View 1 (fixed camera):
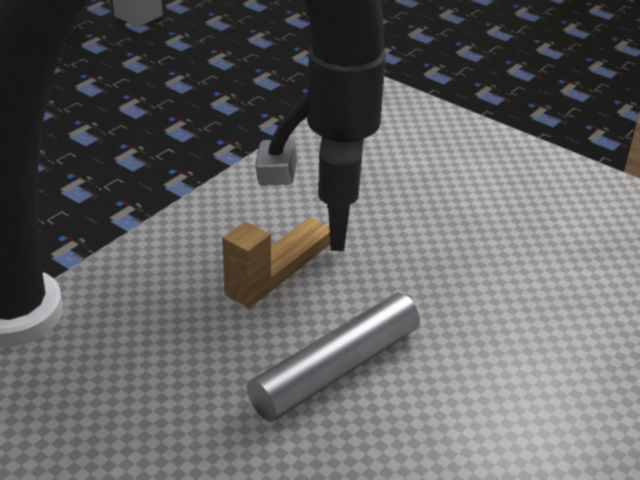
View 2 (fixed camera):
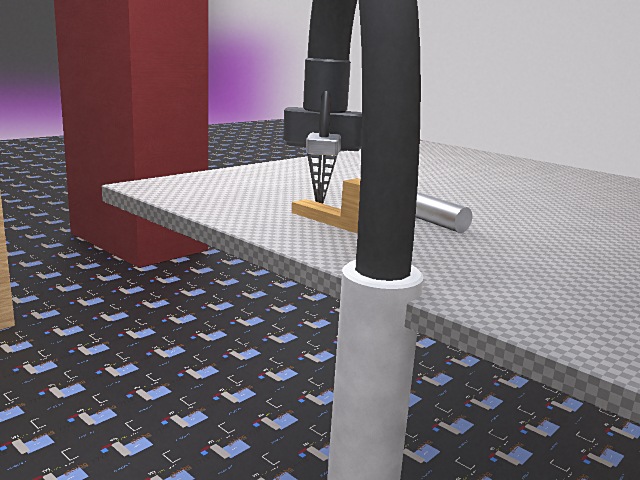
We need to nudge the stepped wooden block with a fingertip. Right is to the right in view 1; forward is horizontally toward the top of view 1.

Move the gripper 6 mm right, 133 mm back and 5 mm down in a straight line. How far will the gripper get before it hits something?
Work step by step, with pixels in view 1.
Path of the gripper's tip: (337, 248) to (346, 344)
Height above the table: 10 mm to 6 mm
After 110 mm, a finger hits the steel rod at (353, 320).
Answer: About 110 mm
